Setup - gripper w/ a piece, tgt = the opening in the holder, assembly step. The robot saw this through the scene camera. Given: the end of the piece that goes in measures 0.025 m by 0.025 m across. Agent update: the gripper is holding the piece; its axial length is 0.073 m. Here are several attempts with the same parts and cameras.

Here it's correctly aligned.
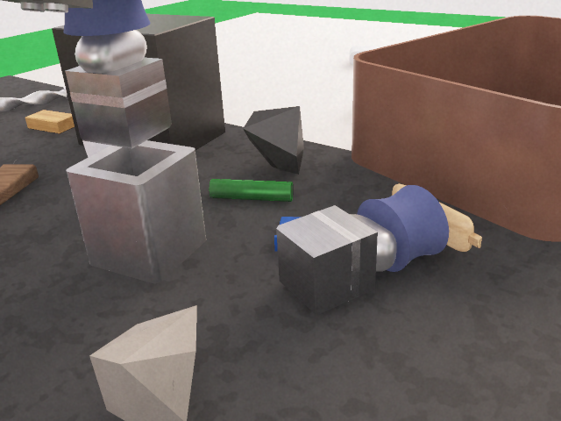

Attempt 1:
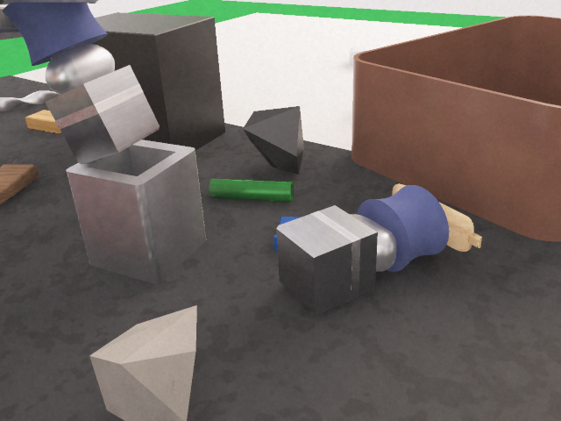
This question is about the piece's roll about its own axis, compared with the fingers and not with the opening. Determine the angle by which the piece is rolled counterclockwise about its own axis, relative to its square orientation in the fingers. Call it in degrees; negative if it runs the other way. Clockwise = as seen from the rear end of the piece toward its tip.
0
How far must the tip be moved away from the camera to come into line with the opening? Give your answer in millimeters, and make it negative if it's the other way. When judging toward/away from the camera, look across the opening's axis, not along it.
-3
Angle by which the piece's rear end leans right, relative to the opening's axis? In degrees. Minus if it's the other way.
-16
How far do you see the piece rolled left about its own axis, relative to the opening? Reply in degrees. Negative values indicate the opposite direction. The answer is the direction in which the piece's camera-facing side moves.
2
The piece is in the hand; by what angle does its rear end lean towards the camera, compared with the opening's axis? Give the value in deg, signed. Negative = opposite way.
-14
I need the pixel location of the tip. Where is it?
(120,146)

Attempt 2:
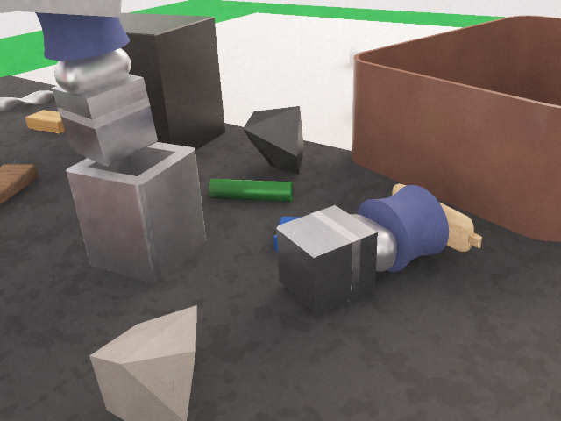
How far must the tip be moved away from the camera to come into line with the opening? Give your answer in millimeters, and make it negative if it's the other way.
-5
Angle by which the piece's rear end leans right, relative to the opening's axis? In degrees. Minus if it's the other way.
-4
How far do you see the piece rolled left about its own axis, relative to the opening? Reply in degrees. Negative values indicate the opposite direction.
16
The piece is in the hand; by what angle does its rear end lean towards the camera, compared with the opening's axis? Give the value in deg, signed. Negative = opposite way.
3
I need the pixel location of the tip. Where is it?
(115,147)

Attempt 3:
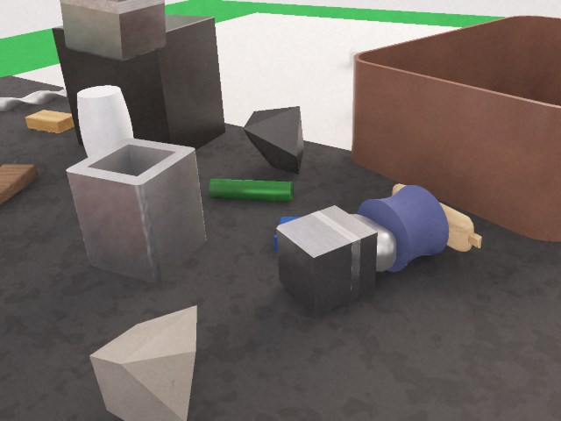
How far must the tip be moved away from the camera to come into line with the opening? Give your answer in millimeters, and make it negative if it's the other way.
1
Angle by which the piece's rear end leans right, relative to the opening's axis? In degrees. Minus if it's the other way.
6
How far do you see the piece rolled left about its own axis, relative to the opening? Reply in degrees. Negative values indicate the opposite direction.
0
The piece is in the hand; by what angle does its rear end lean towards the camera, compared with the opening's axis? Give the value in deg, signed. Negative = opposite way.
5
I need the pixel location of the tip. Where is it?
(117,47)

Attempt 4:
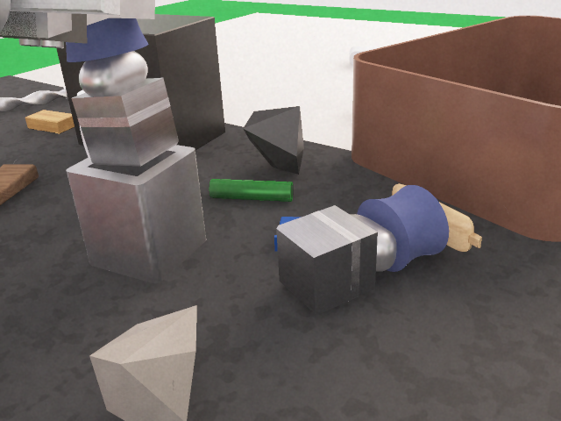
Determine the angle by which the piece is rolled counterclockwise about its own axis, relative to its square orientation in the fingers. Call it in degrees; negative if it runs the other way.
0
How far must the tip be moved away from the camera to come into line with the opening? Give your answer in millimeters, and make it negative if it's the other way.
-1
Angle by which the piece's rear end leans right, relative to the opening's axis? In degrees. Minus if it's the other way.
-5
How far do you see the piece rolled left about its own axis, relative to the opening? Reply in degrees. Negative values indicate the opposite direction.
0
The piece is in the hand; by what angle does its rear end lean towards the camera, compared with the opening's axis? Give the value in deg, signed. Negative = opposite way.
-5
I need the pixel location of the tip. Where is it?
(136,154)

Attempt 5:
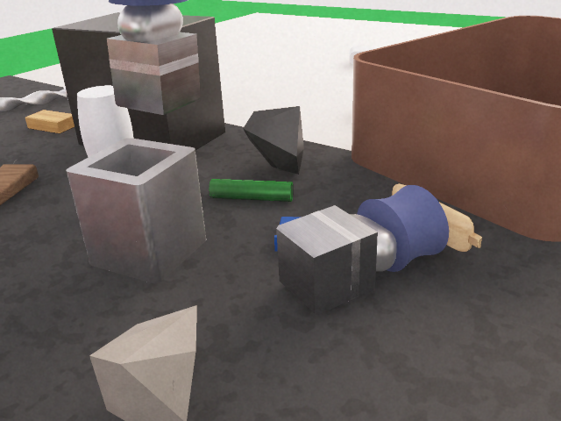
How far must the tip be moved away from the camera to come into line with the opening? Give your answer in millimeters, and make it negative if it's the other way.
-16
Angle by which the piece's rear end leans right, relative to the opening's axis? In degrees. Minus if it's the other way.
3
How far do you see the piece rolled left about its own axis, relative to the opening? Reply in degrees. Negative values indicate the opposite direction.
2
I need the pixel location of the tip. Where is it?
(159,102)

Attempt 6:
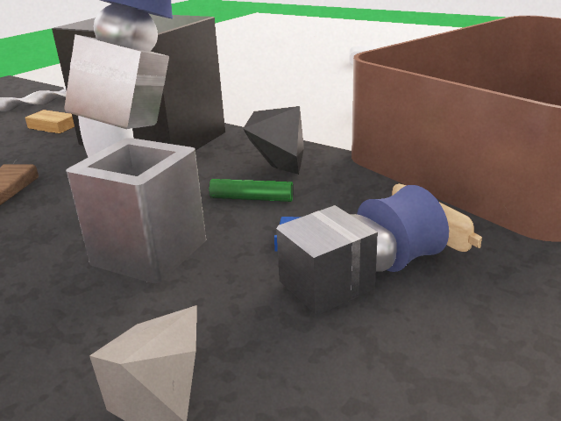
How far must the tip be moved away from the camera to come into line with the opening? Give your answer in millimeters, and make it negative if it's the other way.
5
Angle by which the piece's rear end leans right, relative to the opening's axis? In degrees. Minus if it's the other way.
20
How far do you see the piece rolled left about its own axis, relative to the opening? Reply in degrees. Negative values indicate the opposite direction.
-13
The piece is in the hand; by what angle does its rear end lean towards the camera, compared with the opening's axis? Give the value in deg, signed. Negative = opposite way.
-8
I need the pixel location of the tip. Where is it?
(112,119)

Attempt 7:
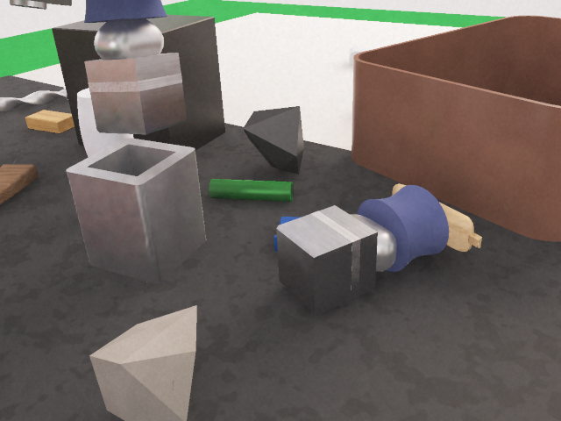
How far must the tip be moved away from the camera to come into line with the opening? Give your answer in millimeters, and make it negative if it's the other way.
-1
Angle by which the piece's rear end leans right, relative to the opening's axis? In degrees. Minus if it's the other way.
1
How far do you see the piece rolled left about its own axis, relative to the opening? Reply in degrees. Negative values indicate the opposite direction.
2
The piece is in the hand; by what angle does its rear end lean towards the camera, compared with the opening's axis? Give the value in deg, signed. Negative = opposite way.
-10
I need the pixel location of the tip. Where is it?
(143,127)
